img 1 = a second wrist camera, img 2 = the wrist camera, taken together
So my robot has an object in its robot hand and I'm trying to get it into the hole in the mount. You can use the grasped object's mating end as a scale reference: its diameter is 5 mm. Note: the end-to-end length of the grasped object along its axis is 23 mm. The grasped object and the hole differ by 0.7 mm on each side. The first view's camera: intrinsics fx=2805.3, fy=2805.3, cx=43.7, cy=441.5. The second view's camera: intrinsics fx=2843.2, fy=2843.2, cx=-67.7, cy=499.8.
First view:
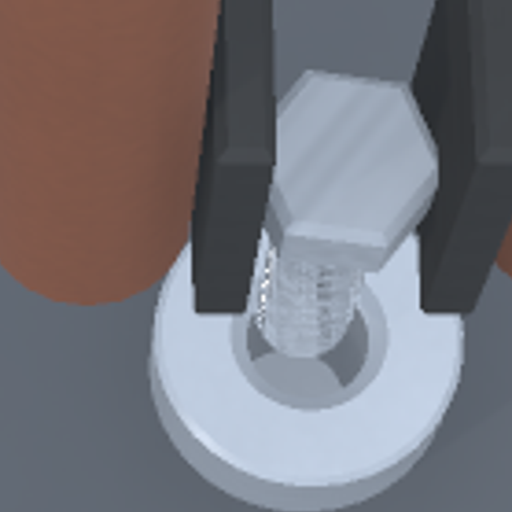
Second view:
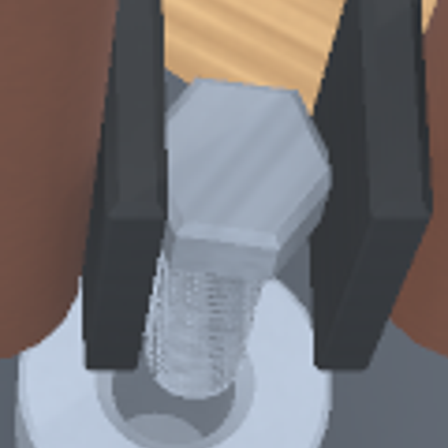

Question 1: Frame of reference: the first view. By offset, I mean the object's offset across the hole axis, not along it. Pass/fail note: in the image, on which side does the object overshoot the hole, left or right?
Left
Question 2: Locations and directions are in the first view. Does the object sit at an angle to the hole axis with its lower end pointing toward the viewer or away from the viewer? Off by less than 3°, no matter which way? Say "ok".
ok
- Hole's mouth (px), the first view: [309, 334]
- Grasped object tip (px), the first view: [302, 314]
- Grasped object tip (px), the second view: [193, 356]
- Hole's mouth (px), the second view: [175, 380]
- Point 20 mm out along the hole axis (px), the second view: [210, 215]
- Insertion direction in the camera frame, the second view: [0.00, 0.34, 0.94]
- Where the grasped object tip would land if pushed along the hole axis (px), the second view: [187, 380]
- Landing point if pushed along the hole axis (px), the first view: [296, 333]
